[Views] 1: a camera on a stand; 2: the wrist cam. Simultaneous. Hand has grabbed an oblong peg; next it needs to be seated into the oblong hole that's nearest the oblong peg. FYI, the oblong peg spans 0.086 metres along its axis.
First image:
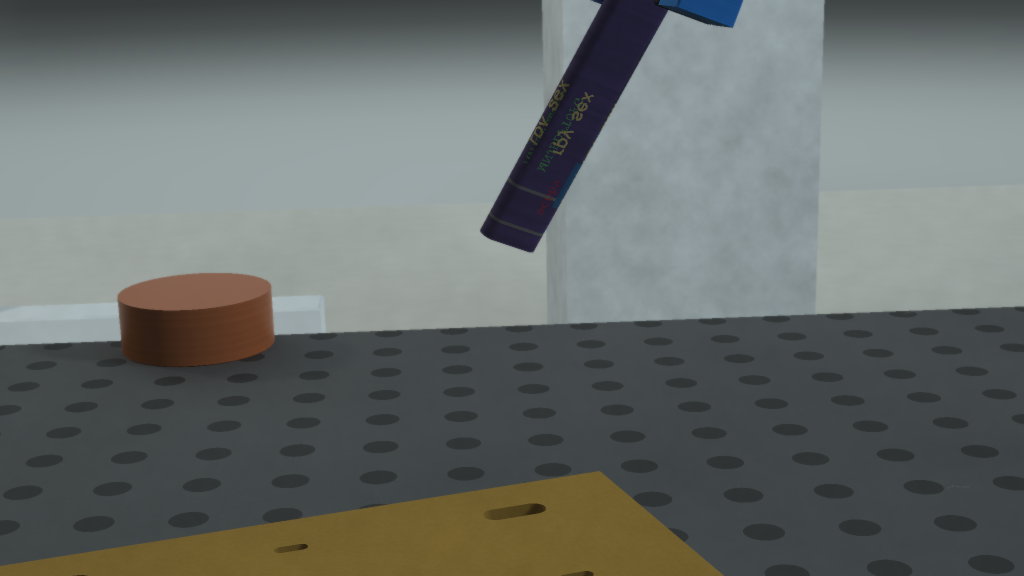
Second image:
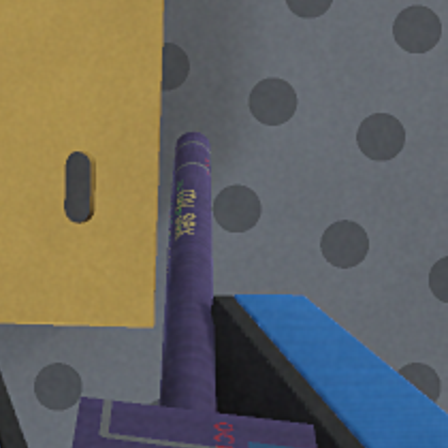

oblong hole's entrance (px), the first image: [514, 511]
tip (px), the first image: [507, 240]
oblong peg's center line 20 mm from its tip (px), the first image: [565, 134]
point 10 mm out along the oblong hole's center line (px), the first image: [513, 455]
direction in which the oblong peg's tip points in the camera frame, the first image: [-0.46, 0.82, 0.35]
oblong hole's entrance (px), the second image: [80, 186]
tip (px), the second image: [190, 174]
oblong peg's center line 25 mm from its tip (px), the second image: [188, 270]
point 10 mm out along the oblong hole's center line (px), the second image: [98, 184]
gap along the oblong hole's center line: 46.6 mm
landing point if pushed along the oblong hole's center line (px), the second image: [82, 186]
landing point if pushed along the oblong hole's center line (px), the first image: [513, 511]
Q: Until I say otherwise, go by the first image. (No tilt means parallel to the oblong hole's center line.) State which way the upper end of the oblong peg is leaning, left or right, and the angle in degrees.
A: Right, 28 degrees
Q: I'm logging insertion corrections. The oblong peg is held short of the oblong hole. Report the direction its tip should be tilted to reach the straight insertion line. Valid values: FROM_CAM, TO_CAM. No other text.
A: TO_CAM
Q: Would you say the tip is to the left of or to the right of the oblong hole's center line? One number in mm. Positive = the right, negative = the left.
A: -0.2
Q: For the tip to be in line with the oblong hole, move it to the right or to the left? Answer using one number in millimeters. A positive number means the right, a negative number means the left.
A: +0.2
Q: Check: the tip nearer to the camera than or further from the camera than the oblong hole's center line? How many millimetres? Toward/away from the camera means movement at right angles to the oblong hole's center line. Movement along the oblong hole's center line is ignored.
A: further, 0.2 mm
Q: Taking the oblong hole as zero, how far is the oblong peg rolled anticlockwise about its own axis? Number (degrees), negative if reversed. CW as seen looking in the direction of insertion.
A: +1
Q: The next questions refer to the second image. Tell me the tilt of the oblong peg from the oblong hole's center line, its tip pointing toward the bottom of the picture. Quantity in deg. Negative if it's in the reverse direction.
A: -23
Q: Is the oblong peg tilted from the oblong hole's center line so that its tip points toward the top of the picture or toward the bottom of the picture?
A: up
